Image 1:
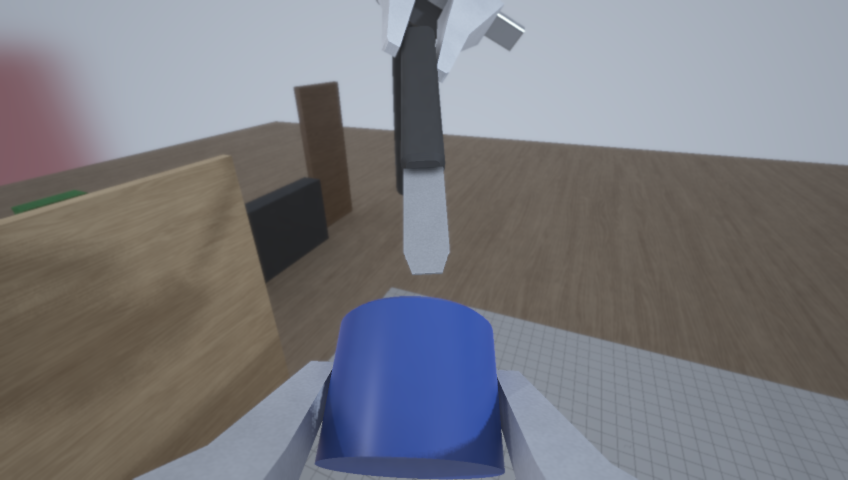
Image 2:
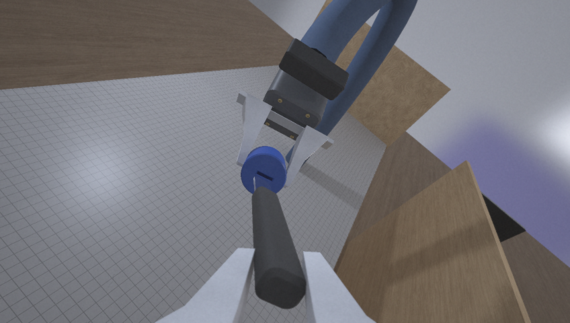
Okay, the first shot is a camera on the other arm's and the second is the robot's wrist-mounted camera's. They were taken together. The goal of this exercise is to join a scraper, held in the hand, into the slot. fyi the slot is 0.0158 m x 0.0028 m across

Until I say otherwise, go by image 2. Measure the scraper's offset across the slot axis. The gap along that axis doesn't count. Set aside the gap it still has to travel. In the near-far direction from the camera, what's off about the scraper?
It's too near the camera.

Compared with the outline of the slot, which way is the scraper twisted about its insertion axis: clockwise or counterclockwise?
It's twisted clockwise.

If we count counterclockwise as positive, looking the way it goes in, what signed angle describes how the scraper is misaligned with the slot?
-5°

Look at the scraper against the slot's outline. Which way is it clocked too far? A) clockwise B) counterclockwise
A

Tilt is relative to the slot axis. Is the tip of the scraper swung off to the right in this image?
No.

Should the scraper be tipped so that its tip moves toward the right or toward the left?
Its tip should move toward the right.

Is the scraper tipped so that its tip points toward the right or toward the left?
Its tip points toward the left.

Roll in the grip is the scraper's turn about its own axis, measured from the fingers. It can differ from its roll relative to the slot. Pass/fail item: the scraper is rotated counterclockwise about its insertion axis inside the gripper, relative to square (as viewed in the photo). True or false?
False

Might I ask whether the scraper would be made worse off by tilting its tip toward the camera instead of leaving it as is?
No

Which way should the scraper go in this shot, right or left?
It should go right.

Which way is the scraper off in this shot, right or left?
It's off to the left.
